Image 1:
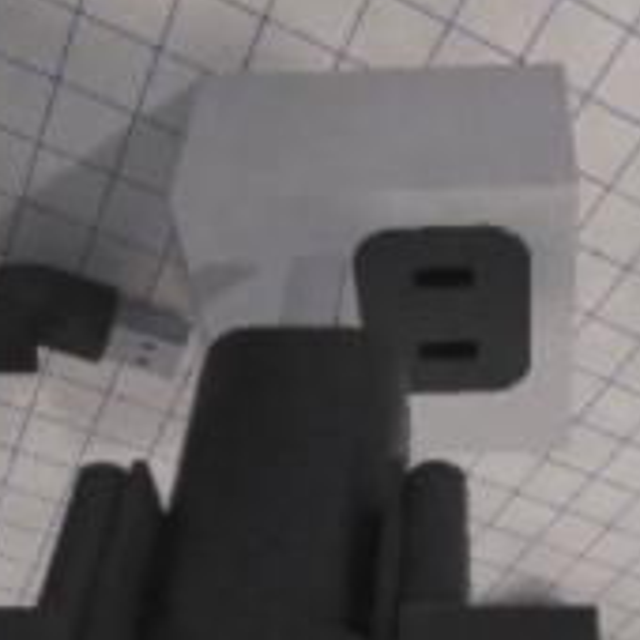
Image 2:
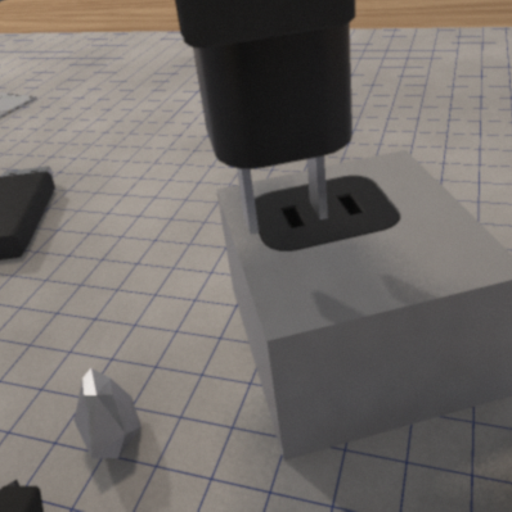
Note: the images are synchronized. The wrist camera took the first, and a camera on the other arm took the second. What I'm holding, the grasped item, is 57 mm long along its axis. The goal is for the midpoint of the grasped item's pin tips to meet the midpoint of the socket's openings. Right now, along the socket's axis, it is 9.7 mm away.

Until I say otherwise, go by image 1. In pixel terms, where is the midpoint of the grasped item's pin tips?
[325, 300]
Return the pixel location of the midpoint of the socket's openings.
[445, 316]
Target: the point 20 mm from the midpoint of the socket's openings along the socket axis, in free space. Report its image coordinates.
[445, 417]
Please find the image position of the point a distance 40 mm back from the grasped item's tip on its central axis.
[288, 547]
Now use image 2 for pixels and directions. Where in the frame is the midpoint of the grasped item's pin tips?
[285, 218]
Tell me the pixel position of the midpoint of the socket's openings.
[322, 210]
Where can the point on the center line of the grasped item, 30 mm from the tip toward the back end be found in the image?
[269, 61]
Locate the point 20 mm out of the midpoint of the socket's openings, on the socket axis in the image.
[316, 124]
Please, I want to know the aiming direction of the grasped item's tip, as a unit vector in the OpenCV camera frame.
[0.09, 0.85, 0.52]
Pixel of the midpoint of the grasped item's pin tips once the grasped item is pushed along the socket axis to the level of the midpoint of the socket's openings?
[289, 260]
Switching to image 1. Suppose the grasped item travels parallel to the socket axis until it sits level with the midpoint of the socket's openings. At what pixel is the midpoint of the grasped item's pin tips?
[330, 253]
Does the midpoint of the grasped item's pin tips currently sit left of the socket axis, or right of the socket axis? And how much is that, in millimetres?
Left, 15.7 mm
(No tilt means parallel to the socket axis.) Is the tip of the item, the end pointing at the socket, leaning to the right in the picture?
Yes
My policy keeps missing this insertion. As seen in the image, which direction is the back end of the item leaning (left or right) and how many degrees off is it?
Left, 2 degrees
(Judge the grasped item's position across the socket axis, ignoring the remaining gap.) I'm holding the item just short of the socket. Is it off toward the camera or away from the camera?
It's off toward the camera.
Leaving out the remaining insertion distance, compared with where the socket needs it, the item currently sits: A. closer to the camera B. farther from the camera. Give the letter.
A
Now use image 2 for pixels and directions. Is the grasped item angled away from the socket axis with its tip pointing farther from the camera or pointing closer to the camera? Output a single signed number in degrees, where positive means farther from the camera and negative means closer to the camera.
1
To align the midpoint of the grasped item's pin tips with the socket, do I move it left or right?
Right
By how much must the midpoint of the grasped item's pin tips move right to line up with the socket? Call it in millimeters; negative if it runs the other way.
7.4
